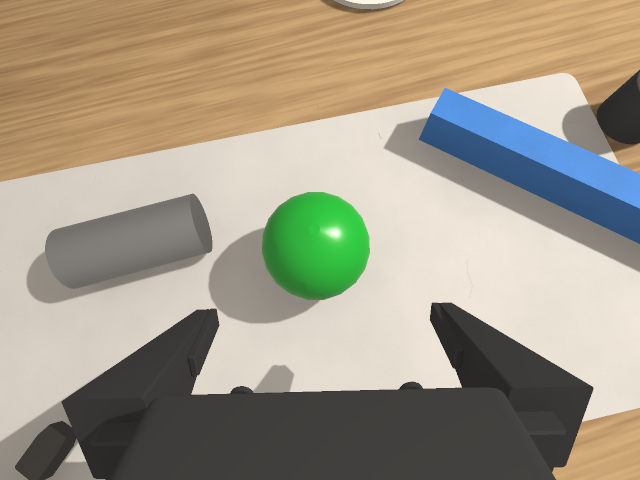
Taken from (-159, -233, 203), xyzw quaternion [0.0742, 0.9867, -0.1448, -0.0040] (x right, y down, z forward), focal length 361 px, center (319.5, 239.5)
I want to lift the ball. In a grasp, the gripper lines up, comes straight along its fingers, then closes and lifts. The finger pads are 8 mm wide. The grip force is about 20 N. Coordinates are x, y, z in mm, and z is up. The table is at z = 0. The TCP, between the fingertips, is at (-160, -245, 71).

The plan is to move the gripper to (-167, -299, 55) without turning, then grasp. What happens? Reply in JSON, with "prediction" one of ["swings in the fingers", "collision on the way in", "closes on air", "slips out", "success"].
{"prediction": "closes on air"}

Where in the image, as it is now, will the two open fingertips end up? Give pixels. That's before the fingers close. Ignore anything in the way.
(236, 194) and (407, 189)

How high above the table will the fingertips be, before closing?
55 mm
